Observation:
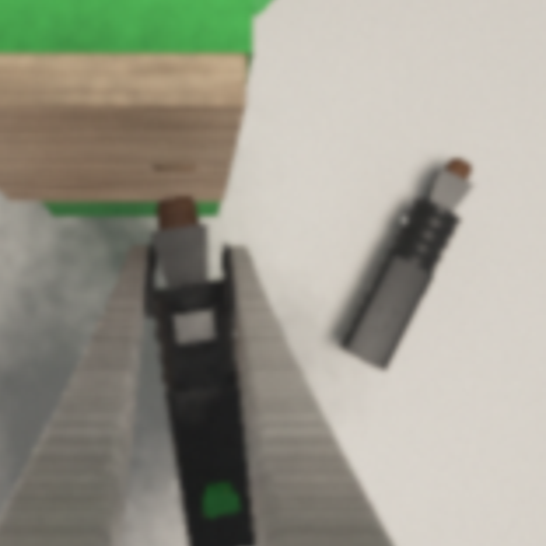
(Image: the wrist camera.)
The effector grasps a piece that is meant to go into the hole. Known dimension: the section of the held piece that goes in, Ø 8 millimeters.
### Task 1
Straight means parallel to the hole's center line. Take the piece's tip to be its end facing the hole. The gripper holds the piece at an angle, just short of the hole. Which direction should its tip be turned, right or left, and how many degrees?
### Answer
Right, 9 degrees
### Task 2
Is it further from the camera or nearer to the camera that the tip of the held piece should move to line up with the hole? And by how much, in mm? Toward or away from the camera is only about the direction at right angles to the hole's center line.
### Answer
Unclear from this view: somewhere between 6.0 mm nearer and 9.0 mm further. A closer look or another angle would help.
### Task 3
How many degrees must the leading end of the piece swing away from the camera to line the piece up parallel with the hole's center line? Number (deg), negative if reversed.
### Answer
6
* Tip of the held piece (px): (174, 197)
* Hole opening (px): (174, 167)
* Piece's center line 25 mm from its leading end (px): (194, 326)
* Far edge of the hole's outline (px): (174, 172)
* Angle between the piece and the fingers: 71 deg
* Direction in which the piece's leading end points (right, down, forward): [-0.15, -0.99, -0.01]
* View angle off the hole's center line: 79 deg
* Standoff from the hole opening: 5.7 mm
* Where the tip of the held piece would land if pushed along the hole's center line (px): (174, 168)
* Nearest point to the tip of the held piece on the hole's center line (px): (174, 197)
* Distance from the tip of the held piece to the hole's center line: 0.6 mm
